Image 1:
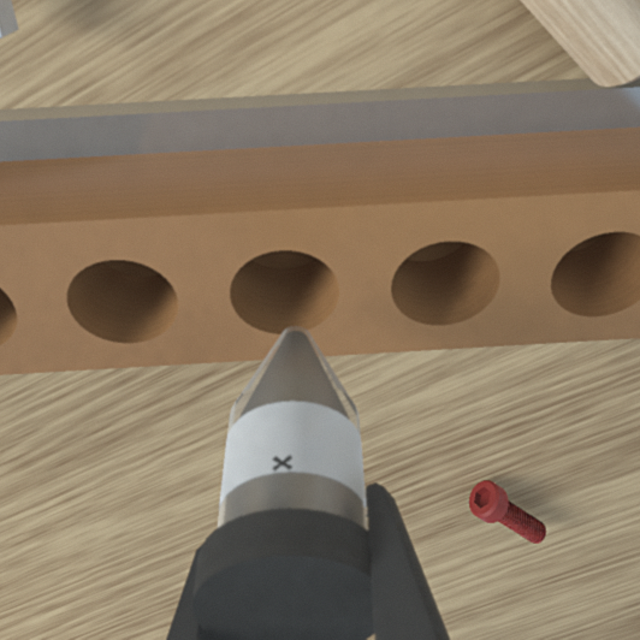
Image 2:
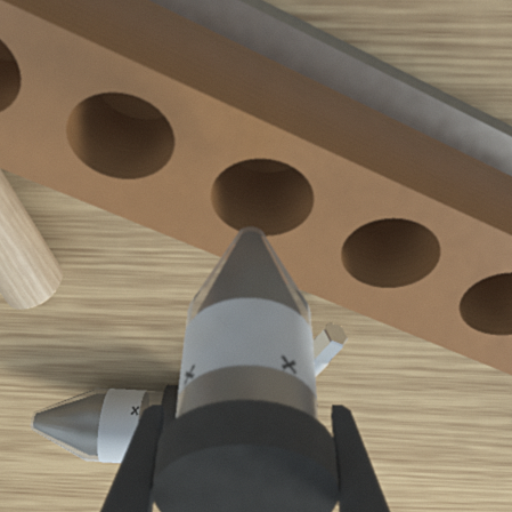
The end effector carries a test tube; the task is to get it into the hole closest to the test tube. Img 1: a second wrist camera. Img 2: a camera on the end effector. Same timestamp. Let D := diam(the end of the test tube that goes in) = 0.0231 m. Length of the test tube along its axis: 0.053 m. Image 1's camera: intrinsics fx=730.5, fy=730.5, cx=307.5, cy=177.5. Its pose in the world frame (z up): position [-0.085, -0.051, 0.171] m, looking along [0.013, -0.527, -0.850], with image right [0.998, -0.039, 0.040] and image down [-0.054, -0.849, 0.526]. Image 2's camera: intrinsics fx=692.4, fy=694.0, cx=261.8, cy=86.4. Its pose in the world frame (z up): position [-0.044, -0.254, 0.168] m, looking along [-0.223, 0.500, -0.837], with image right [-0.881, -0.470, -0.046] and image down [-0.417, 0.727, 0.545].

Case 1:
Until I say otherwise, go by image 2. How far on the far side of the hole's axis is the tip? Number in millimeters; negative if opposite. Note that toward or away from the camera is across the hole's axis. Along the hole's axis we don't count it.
-1.0
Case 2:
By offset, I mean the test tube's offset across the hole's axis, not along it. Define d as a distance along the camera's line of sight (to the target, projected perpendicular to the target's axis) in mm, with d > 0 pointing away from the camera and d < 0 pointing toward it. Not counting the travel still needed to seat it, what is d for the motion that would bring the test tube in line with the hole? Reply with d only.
1.0
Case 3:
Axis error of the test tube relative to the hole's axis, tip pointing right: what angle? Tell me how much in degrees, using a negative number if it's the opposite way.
-3
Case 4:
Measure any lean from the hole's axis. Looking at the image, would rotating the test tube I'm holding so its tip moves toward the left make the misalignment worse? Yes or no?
Yes
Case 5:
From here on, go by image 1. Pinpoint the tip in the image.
(296, 336)
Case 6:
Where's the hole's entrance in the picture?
(284, 294)
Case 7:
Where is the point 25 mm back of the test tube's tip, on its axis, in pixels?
(294, 441)
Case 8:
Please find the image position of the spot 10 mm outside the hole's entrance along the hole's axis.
(285, 326)
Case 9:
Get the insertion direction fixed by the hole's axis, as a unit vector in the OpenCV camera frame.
[-0.04, -0.53, 0.85]
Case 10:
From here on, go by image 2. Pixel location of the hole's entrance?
(262, 198)
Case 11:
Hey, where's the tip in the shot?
(250, 236)
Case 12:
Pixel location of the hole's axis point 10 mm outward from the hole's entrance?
(260, 230)
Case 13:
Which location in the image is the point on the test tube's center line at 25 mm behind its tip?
(248, 336)
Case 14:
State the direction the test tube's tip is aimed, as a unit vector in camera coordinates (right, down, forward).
[0.00, -0.55, 0.84]
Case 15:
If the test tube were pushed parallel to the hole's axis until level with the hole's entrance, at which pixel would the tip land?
(254, 195)
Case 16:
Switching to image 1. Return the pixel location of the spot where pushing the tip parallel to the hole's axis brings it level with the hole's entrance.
(294, 293)
